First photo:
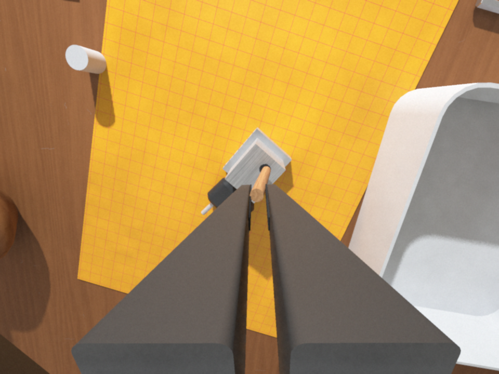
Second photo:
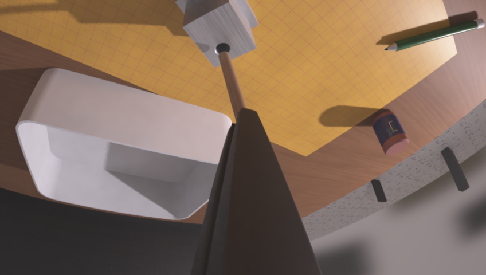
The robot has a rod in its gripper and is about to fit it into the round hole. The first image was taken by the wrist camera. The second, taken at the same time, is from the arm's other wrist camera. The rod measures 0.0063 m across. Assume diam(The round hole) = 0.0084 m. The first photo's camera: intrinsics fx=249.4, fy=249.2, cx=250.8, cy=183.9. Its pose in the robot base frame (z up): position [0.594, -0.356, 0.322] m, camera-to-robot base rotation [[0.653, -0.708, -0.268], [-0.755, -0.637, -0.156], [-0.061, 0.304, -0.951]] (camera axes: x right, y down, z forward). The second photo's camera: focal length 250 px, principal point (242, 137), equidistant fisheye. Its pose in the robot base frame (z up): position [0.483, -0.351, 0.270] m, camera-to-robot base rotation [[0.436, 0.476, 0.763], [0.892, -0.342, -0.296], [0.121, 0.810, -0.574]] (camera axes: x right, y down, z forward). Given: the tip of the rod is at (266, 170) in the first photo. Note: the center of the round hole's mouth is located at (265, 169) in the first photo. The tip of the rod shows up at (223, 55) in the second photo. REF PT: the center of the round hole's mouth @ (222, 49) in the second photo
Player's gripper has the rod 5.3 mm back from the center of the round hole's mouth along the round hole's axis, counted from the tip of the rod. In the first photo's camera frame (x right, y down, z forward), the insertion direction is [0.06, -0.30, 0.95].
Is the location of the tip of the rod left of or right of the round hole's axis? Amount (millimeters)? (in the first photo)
Right, 1 mm
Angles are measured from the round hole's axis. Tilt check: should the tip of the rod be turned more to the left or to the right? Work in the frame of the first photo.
left
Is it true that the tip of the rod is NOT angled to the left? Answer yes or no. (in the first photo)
yes
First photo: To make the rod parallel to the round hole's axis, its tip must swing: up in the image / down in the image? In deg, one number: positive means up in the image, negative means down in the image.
+5
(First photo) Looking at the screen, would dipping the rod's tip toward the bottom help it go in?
No
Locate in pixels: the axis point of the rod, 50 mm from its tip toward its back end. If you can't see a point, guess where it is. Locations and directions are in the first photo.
(259, 187)
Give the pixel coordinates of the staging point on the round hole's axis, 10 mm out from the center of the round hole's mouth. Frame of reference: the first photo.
(264, 173)
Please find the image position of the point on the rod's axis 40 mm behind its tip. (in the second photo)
(238, 104)
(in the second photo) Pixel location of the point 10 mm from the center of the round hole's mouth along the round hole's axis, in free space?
(223, 59)
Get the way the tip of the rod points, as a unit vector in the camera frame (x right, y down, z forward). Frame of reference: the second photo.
[-0.22, -0.78, 0.59]
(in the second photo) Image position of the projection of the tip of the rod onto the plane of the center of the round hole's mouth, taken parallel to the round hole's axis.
(223, 50)
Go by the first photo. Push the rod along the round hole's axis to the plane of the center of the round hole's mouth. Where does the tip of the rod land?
(266, 168)
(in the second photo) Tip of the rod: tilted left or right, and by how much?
Left by 6°
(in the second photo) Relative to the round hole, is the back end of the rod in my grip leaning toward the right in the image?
Yes
